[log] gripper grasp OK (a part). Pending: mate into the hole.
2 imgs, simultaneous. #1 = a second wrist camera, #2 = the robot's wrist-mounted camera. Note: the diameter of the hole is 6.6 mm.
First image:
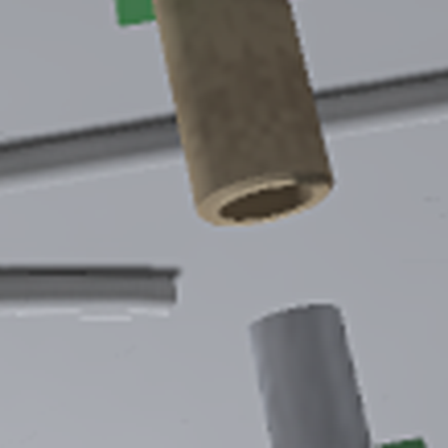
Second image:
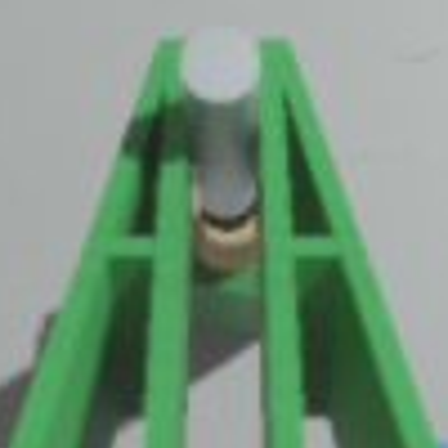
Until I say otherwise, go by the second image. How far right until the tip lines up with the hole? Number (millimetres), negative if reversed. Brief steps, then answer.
Tip at (226, 189), hole at (227, 204)
Gap along the axis ≈ 7.7 mm
Pushed straight in, it lands at (227, 205)
Its miss has a component of 0.4 px left
Scale that way ≈ 8.81 px/mm
Offset = 0.4 / 8.81 = 0.0 mm
Answer: 0.0
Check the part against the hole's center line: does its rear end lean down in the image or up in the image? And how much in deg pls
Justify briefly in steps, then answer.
Tip at (226, 189)
30 mm back along its center line: (222, 107)
If it were straight, that would be at (221, 107)
The difference has a component of 0.0 px down in the image
At about 10.98 px/mm, that's 0.0 / 10.98 = 0.0 mm
Its rear end leans asin(0.0 / 30) = 0° that way
Answer: 0°
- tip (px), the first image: (293, 320)
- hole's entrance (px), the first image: (266, 203)
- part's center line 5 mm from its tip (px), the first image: (311, 400)
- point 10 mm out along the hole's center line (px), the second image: (226, 183)
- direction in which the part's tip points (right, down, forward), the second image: [0.01, 0.40, 0.91]
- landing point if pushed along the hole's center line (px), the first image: (267, 202)
